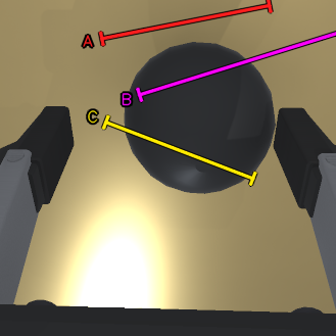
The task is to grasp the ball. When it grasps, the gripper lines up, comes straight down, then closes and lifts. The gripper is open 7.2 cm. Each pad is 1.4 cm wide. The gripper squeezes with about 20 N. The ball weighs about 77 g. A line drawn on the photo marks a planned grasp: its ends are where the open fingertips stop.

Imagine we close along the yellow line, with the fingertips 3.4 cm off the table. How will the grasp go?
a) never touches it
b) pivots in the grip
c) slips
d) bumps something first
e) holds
e
